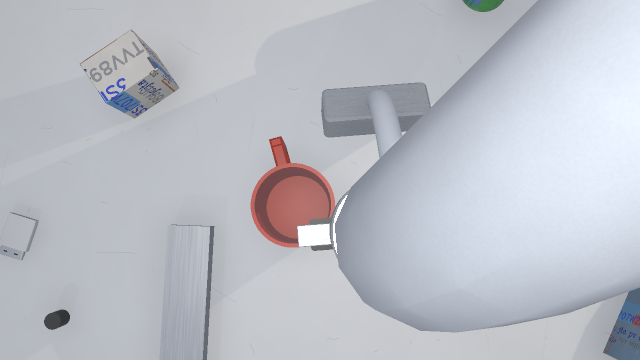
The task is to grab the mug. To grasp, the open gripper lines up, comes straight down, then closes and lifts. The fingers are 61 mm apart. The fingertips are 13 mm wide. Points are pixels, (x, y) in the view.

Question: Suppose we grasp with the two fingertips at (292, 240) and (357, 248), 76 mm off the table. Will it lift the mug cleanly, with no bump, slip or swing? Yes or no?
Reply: No
